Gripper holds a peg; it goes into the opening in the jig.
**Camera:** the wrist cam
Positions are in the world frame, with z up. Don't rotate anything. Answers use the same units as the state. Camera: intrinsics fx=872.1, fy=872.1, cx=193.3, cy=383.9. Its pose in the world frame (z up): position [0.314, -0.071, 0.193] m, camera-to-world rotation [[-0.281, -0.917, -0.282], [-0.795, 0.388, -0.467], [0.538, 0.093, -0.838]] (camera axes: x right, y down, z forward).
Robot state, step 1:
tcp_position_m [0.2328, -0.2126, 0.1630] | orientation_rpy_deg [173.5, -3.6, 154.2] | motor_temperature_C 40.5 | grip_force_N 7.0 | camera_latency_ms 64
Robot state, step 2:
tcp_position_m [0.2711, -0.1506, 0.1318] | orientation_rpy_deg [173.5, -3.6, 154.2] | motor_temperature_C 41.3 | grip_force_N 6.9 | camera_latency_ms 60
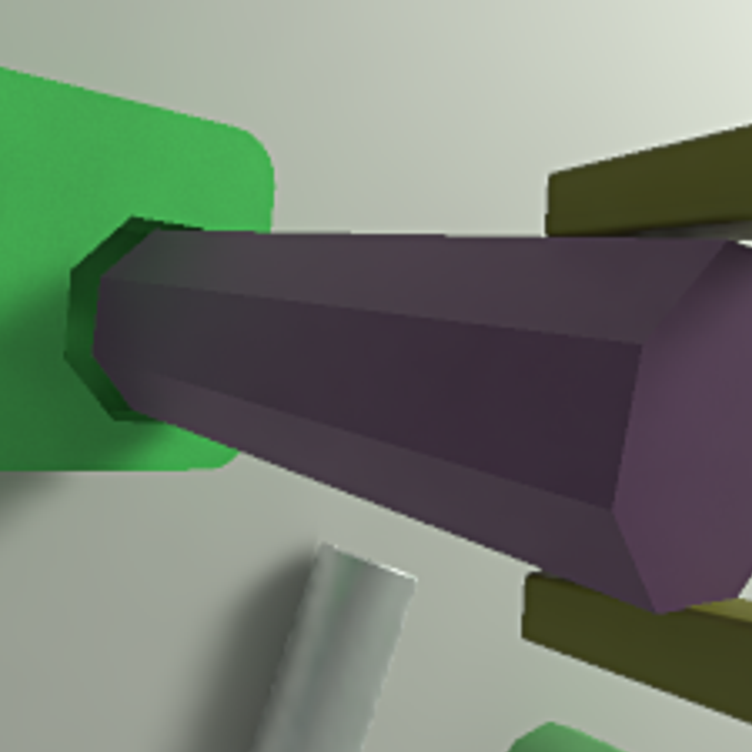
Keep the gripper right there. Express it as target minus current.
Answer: [0.0000, 0.0000, 0.0000]
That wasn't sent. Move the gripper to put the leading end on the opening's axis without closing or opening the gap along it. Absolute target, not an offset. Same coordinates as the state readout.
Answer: [0.2724, -0.1479, 0.1318]
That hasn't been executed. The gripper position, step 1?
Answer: [0.2328, -0.2126, 0.1630]
